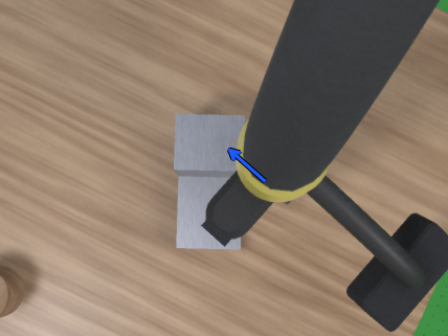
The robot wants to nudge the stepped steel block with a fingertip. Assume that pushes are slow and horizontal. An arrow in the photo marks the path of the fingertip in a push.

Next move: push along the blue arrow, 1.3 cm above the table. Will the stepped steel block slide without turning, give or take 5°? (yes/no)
no
